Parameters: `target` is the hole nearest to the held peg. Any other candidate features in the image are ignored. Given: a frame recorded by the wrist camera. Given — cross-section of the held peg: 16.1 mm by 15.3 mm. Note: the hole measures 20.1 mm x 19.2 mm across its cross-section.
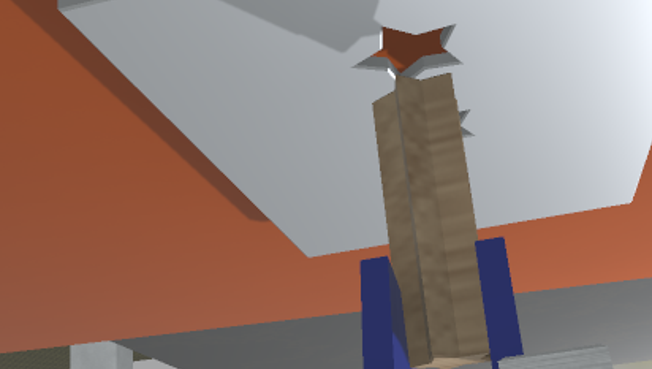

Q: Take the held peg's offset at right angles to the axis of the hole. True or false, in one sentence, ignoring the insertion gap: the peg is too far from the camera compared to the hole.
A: True, it is too far from the camera.
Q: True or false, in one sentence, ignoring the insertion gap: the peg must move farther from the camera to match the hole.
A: False, it must not move farther from the camera.
